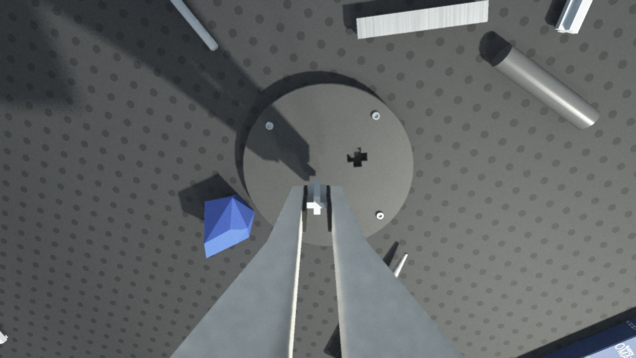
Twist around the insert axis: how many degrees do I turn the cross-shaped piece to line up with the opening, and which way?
6°, counterclockwise

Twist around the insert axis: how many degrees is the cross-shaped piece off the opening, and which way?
6°, clockwise

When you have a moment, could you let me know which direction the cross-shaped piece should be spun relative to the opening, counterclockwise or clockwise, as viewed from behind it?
Counterclockwise

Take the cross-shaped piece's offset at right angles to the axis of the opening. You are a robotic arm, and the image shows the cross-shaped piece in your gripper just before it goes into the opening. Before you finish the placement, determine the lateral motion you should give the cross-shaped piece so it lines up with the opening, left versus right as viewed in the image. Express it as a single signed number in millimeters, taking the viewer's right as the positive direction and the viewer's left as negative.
+22.4 mm

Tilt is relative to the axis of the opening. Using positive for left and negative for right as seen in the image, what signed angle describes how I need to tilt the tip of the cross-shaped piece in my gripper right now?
-3°

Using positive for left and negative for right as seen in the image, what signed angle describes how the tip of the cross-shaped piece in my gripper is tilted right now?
3°

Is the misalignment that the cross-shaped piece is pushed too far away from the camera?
Yes
